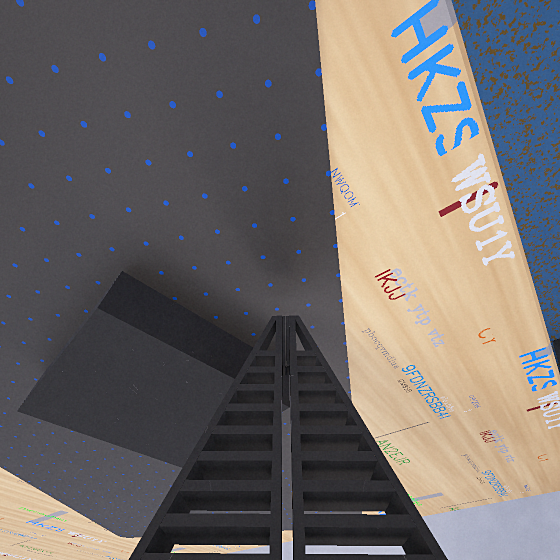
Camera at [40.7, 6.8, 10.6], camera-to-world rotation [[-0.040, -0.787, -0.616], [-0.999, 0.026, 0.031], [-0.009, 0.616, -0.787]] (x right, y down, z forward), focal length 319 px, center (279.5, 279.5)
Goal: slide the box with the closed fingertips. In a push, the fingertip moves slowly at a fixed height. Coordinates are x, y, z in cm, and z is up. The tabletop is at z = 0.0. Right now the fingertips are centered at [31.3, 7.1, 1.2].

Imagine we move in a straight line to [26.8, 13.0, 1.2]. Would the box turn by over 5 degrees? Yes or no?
No
